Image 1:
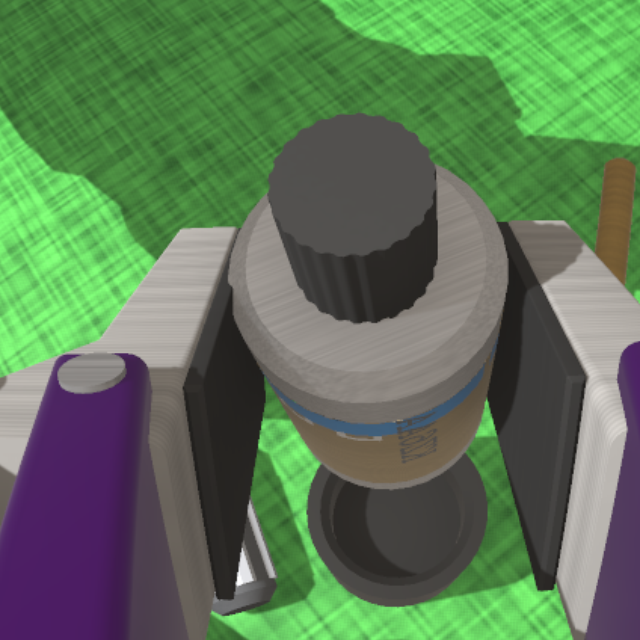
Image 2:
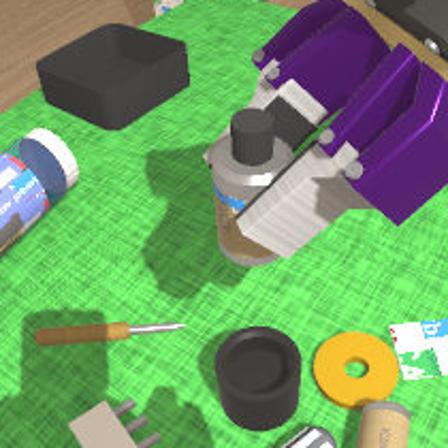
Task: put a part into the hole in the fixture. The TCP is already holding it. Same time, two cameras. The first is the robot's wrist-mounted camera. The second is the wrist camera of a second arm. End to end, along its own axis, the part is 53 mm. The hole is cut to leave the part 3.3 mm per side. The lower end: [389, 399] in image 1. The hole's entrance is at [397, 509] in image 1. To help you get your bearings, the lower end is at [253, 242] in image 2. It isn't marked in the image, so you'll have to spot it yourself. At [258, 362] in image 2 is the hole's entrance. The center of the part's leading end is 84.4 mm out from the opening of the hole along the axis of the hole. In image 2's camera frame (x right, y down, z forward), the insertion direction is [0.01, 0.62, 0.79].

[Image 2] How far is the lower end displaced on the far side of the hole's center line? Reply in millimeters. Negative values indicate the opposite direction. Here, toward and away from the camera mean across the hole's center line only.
-1.9
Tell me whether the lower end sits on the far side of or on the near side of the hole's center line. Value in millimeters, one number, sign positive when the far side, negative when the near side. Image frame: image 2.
-1.9
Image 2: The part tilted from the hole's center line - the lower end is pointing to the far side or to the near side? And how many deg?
Far side, 2.8°
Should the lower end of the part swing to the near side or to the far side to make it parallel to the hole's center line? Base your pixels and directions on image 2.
Near side
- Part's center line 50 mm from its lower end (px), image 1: [355, 201]
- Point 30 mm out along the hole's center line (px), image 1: [399, 483]
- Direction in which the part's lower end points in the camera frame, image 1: [0.10, 0.41, 0.91]
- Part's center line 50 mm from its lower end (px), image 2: [252, 128]
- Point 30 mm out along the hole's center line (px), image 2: [256, 326]
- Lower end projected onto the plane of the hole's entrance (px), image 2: [259, 365]
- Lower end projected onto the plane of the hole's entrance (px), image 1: [388, 509]
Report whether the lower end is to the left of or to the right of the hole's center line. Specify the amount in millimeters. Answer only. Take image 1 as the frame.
Left, 1.9 mm
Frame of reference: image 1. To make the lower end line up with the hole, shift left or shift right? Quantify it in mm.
Right, 1.9 mm
